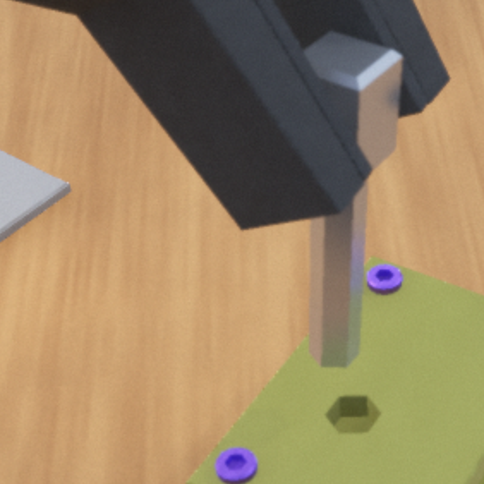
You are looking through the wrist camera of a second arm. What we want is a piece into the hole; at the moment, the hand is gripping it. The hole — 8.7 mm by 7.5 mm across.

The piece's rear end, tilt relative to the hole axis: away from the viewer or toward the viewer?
away
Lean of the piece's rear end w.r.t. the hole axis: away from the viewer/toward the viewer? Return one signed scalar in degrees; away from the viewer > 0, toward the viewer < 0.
5
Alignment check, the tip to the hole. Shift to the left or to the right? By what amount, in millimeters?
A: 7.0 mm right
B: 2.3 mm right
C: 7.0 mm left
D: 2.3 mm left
B
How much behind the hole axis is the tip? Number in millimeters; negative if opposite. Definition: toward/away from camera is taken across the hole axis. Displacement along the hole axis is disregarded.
3.1
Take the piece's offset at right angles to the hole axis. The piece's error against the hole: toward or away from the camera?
Away
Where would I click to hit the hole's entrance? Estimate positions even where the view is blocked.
(353, 414)
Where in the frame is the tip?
(334, 353)
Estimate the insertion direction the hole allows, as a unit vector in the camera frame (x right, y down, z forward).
[0.00, 0.67, 0.75]
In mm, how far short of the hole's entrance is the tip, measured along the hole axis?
10.4 mm
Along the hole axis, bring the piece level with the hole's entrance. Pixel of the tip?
(337, 400)
